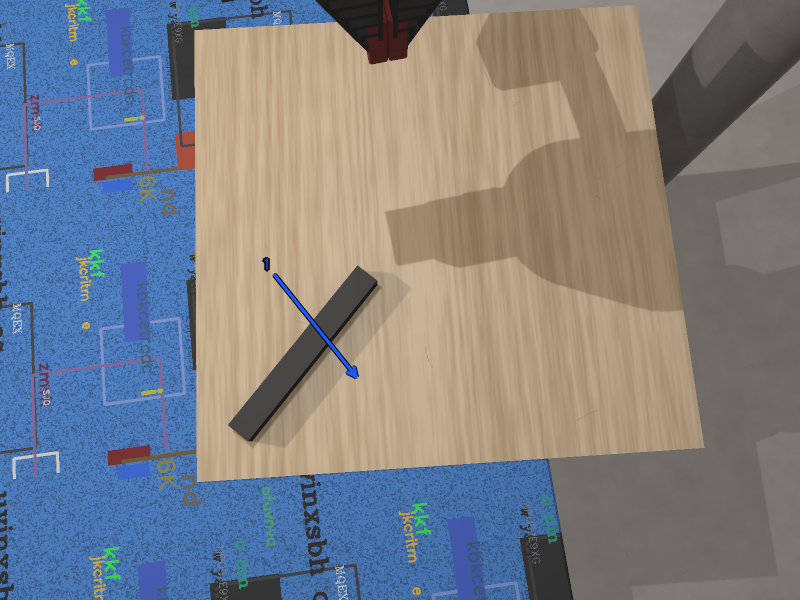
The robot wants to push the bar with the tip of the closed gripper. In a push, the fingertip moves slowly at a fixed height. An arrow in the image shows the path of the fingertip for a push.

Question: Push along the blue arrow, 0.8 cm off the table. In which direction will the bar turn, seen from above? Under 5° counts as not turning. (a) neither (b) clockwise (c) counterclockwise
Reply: b
